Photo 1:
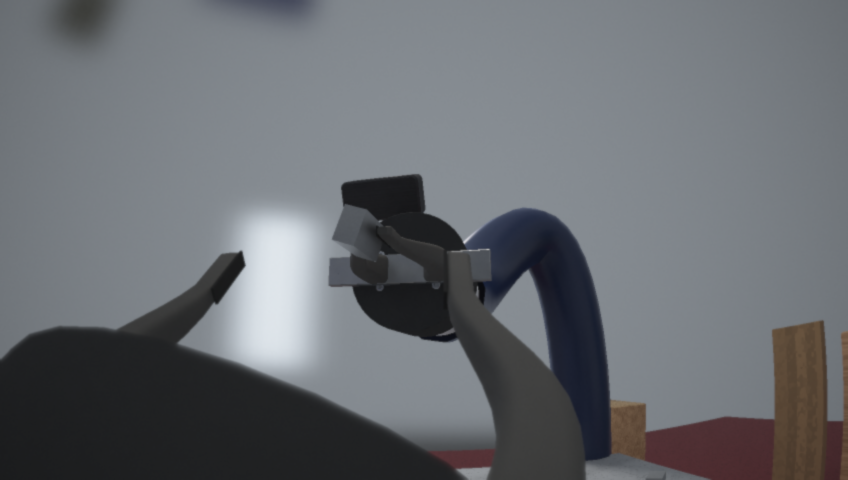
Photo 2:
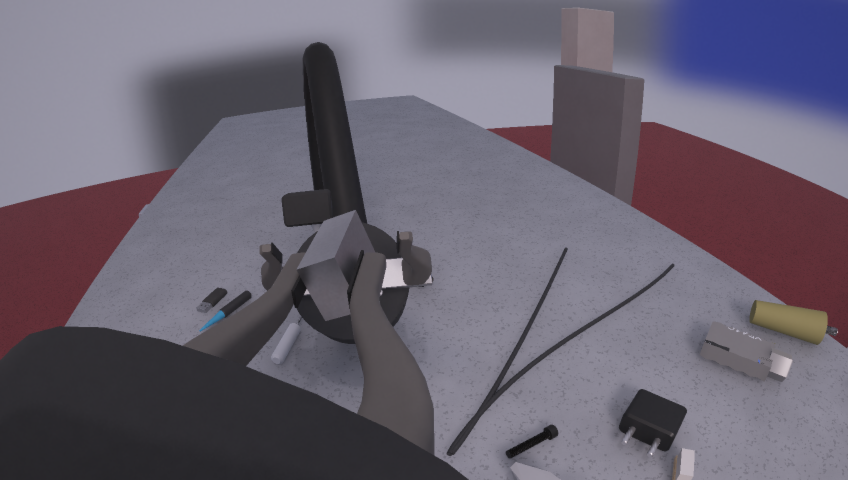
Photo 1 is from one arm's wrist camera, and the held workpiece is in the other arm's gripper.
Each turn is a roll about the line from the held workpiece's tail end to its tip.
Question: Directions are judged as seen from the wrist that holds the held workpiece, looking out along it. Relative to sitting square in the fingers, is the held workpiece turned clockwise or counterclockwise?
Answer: Counterclockwise
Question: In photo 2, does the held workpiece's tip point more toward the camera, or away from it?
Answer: Away
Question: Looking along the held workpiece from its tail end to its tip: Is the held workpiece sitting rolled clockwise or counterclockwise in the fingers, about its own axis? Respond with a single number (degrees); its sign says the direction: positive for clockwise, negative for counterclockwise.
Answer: -19
